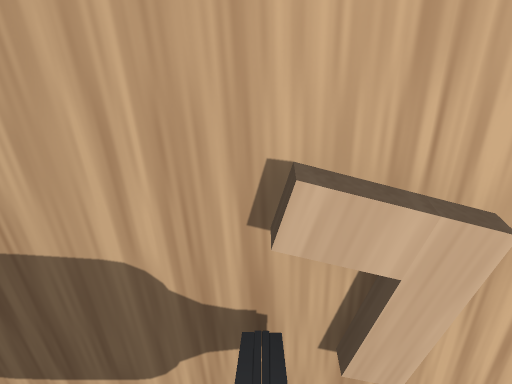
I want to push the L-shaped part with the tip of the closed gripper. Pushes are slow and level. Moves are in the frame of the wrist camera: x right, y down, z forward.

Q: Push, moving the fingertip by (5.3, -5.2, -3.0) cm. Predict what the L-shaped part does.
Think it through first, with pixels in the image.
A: The push goes from (261, 346) to (460, 203).
In the image, it goes mostly right.
The center of mass is at (390, 276).
The push's line passes above the center of mass.
Pushing right, above the center of mass, turns it clockwise.
Answer: It slides, and turns clockwise by about 30° (seen from above).
